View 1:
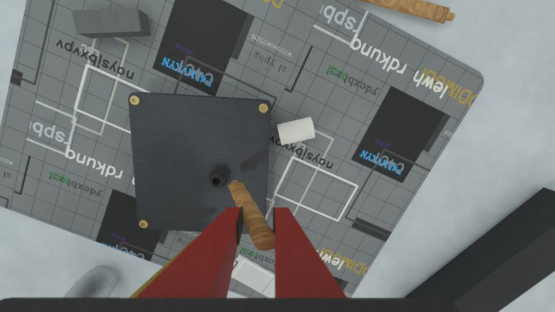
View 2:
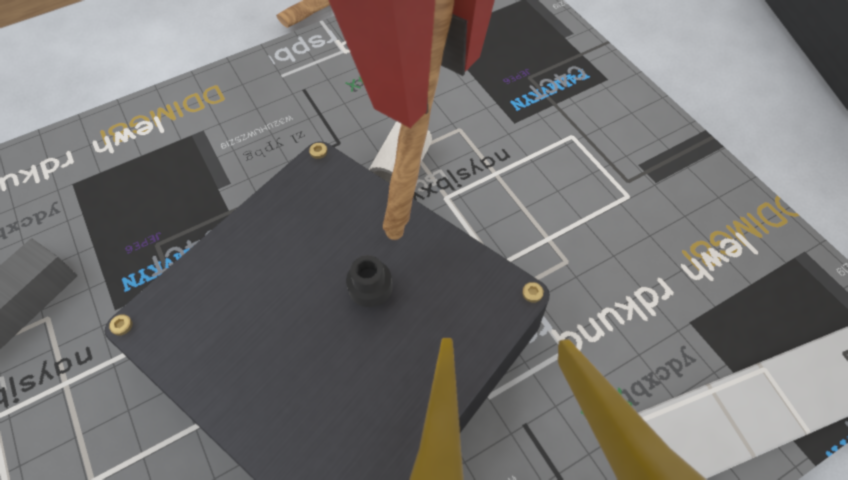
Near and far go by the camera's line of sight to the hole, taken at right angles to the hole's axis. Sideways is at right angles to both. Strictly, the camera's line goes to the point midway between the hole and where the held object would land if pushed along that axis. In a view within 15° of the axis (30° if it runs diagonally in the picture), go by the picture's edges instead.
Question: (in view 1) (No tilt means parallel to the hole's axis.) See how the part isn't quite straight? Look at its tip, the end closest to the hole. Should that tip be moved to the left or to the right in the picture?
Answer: Right
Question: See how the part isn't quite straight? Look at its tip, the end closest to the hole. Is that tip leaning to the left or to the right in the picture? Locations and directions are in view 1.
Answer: Left
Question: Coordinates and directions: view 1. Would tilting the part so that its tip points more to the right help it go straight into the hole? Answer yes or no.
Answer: yes
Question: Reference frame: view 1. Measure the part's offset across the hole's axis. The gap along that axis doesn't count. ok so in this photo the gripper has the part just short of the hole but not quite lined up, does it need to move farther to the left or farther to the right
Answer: farther to the left
